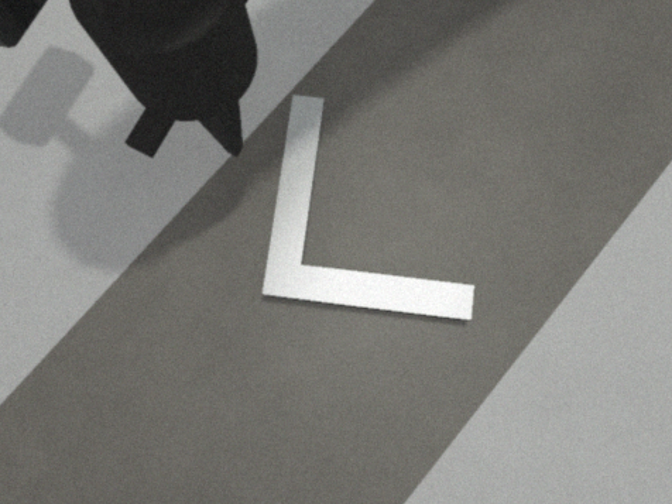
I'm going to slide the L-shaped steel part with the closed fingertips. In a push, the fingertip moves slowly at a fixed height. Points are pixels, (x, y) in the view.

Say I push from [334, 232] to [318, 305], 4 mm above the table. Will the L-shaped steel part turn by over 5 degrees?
No.

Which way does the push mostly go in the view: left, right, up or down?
down
